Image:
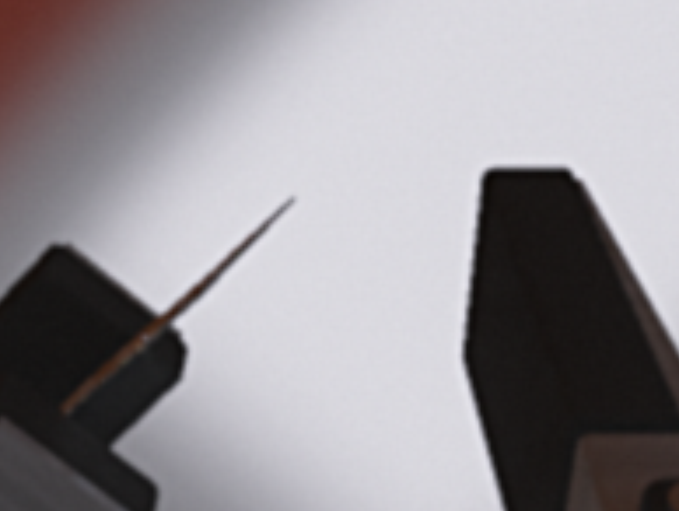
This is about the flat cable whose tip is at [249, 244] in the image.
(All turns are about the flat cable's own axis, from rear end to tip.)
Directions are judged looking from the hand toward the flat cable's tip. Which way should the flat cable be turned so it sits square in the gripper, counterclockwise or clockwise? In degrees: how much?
Clockwise, 15°
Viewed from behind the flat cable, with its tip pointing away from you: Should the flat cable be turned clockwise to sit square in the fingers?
Yes
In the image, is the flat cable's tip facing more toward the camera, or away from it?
Toward
